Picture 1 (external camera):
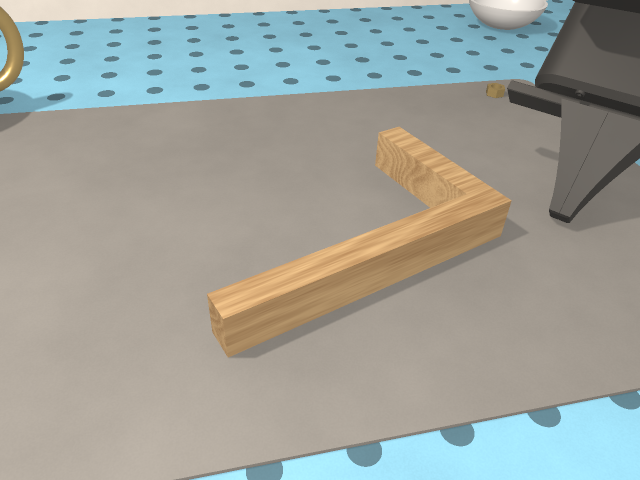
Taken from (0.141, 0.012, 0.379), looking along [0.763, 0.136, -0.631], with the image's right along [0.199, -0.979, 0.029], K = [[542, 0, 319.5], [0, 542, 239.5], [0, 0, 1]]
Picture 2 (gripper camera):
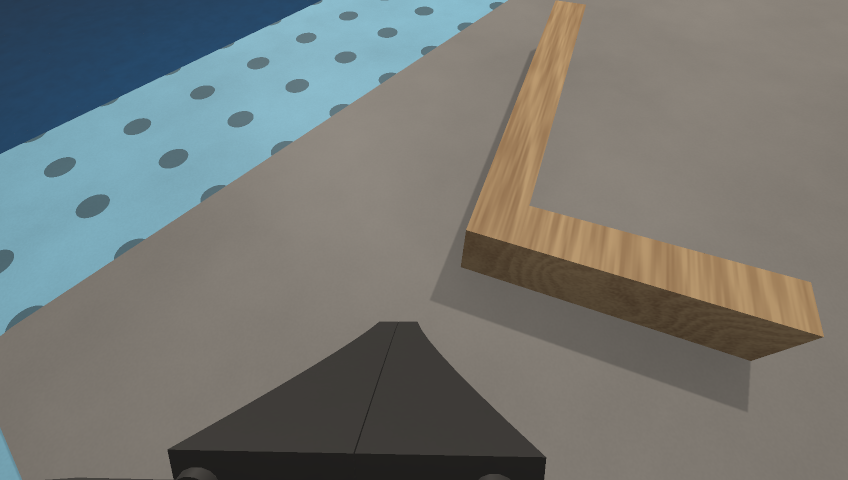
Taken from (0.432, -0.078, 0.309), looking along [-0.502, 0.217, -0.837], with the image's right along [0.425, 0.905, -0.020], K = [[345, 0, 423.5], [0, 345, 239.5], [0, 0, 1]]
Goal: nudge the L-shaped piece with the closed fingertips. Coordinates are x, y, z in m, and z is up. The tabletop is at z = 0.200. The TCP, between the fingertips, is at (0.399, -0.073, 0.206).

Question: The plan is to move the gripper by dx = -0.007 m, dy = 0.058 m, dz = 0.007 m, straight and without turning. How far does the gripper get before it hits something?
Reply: About 0.035 m

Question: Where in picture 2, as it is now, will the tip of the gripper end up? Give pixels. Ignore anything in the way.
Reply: (549, 239)

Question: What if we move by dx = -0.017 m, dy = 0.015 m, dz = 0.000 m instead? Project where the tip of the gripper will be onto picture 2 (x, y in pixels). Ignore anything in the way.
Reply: (421, 273)
